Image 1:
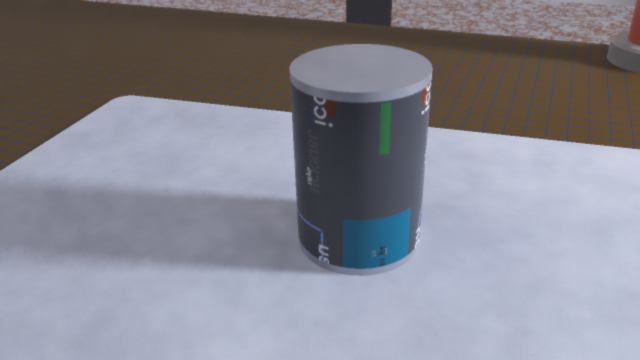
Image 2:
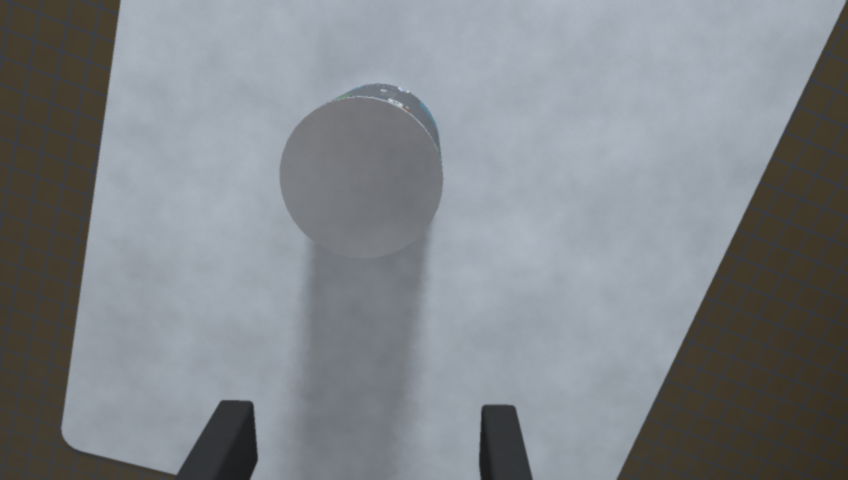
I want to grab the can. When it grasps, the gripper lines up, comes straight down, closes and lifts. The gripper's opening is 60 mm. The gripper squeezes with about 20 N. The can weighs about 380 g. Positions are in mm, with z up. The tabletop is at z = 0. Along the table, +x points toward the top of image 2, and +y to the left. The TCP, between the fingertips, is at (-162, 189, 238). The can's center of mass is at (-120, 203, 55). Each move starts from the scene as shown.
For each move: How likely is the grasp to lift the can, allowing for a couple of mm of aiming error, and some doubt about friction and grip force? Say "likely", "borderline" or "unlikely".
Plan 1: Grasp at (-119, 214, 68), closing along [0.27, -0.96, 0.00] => unlikely
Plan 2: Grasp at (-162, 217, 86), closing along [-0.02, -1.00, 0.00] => unlikely
